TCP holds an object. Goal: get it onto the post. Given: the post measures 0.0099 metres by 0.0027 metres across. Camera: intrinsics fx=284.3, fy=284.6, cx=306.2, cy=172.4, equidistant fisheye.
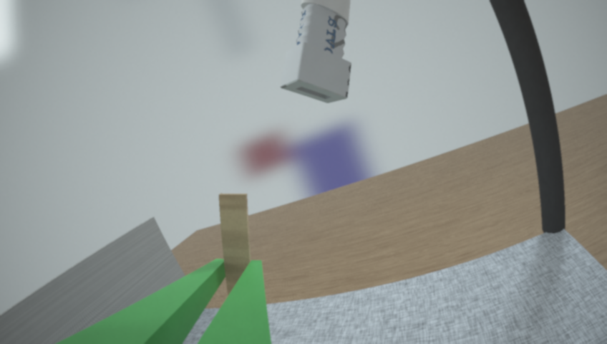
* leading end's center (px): (314, 93)
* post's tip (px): (232, 194)
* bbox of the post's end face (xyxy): [218, 193, 247, 194]
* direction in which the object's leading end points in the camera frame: [-0.14, 0.99, -0.03]
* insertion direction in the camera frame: [0.01, 0.99, 0.11]
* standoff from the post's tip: 31.5 mm
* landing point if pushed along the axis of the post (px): (314, 204)

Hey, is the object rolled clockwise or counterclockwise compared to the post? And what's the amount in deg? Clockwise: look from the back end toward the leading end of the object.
counterclockwise, 31°

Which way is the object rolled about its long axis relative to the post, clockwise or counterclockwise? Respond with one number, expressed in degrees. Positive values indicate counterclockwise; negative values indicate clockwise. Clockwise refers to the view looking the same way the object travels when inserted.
31

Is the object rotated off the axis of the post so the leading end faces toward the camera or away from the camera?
toward

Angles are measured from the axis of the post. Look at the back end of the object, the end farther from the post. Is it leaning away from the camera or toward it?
Away

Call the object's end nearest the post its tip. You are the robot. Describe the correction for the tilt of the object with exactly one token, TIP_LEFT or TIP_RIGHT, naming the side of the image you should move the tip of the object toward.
TIP_RIGHT

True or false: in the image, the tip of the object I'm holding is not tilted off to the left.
False

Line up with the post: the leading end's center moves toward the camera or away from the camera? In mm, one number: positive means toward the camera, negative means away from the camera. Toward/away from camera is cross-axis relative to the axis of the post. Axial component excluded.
-20.9

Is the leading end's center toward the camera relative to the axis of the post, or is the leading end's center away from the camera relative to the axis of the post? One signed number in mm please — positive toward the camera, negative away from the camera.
20.9
